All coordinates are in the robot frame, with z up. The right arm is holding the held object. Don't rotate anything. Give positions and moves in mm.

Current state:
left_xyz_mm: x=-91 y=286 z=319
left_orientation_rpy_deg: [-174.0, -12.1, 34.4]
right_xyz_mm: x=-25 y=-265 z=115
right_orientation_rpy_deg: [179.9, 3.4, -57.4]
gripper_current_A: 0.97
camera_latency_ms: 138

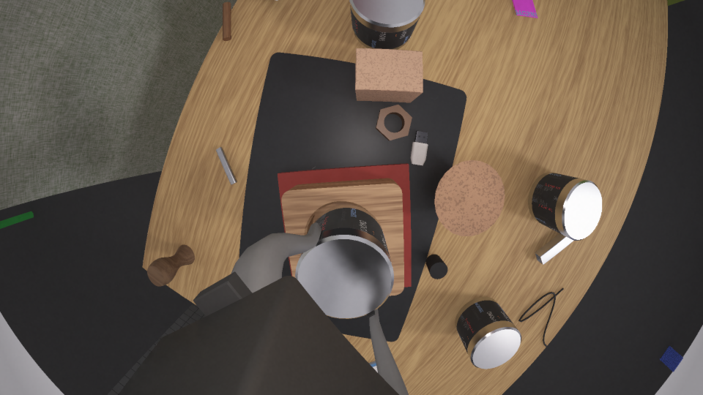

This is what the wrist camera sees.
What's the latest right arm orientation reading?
[179.9, 3.4, -57.4]
